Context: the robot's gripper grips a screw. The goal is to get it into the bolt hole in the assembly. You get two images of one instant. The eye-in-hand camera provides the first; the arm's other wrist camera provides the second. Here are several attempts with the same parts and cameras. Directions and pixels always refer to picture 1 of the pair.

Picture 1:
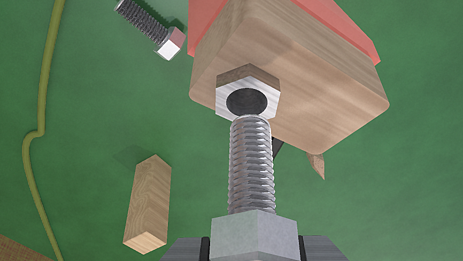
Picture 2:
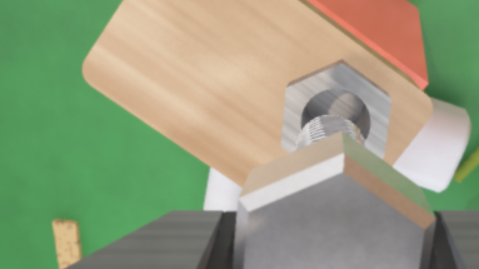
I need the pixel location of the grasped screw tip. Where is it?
(250, 126)
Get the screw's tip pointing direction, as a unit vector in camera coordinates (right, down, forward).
[0.00, -0.78, 0.62]
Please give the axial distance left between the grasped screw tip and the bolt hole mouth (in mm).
14.5

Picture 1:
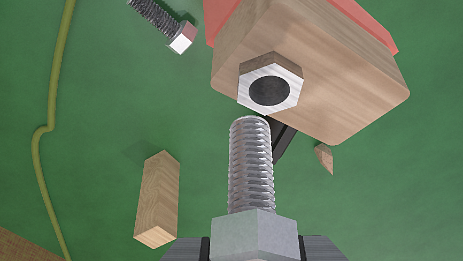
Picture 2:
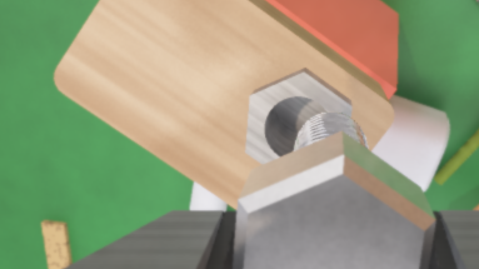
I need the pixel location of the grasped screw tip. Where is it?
(249, 127)
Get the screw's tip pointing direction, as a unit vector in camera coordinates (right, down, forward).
[-0.01, -0.77, 0.63]
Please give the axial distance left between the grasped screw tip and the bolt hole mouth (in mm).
18.5

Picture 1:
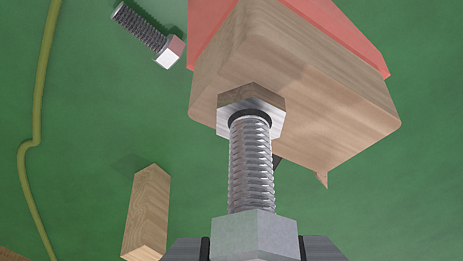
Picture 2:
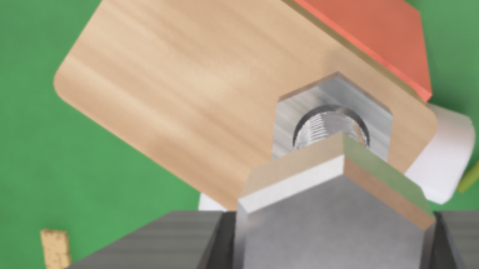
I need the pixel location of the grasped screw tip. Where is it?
(249, 127)
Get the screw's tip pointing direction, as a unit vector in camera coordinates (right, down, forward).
[-0.01, -0.77, 0.63]
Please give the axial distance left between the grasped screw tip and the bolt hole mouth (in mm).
1.9

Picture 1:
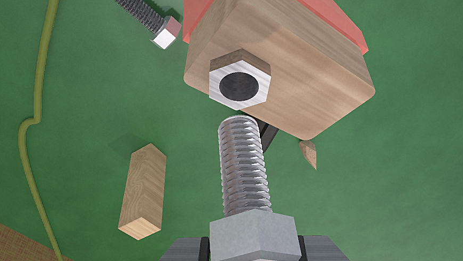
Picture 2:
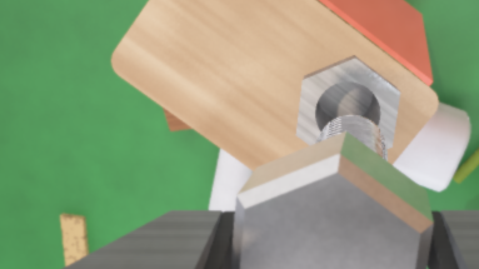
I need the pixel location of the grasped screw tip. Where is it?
(238, 127)
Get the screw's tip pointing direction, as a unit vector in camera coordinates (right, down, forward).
[-0.10, -0.78, 0.62]
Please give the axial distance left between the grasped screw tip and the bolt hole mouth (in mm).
24.6
